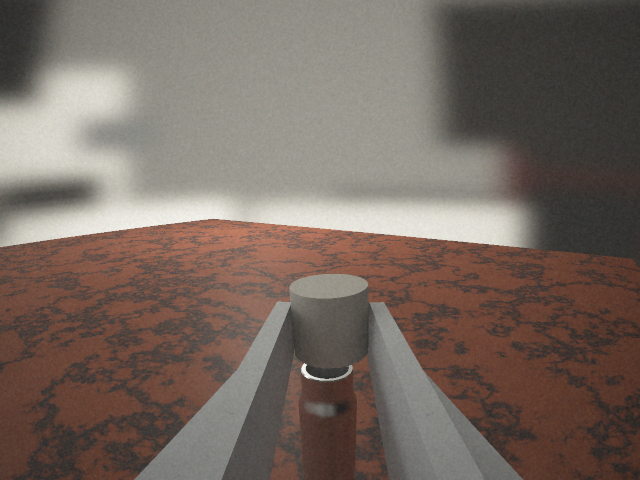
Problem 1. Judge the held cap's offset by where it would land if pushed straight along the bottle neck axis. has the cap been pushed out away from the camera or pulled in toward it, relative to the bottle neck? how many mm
pulled in toward the camera, 6.3 mm
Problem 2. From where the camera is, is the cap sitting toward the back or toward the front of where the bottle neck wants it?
front
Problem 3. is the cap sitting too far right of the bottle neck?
yes
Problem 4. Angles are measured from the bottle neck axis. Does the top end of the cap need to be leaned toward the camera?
No
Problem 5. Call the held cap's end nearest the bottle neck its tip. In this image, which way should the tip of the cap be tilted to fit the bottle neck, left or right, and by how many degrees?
Left, 2 degrees
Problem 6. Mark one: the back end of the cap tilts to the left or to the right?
left
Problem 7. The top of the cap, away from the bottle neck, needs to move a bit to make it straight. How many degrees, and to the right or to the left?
2° to the right
